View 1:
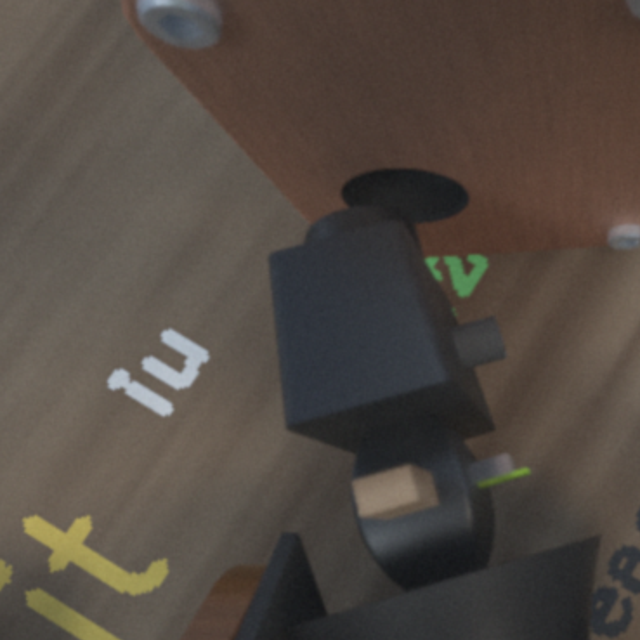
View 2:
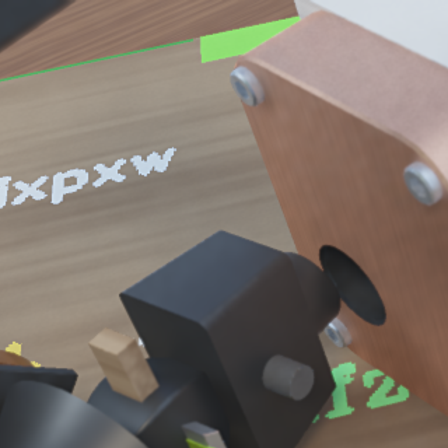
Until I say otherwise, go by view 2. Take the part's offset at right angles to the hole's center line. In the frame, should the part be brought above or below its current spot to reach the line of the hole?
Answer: Below
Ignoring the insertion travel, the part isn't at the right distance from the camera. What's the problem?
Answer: It's too far from the camera.
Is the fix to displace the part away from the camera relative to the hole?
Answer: No
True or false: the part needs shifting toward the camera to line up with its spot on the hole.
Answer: True
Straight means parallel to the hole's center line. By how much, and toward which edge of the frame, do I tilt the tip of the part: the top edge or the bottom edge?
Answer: 8° toward the bottom edge
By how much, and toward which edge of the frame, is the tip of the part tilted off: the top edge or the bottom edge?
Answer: 8° toward the top edge
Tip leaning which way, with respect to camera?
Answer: Away from the camera.
